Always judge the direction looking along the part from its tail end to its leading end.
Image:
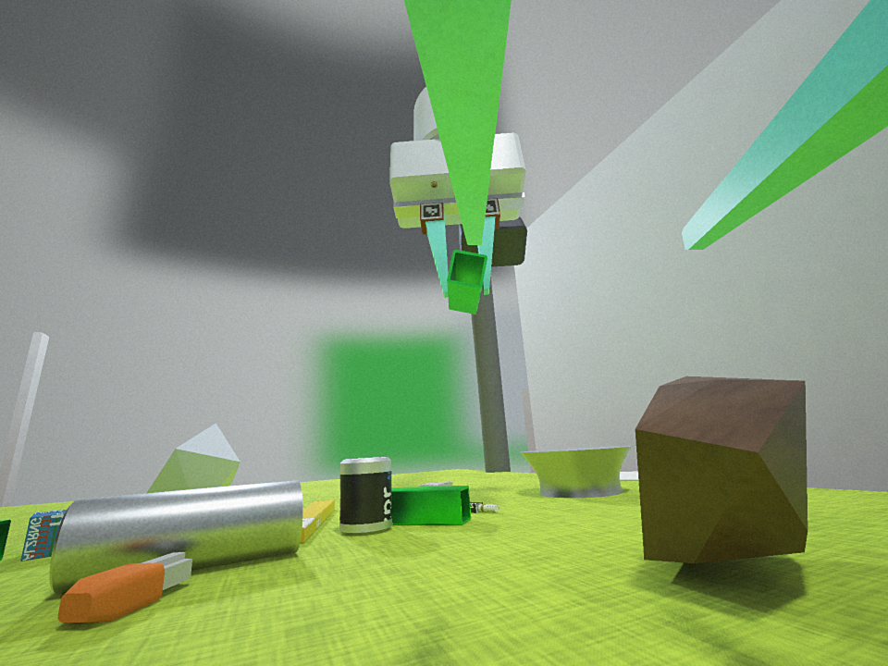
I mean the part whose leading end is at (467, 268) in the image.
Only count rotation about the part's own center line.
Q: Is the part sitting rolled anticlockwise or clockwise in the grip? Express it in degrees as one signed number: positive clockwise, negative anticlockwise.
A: -15
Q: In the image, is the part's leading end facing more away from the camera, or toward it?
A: Toward
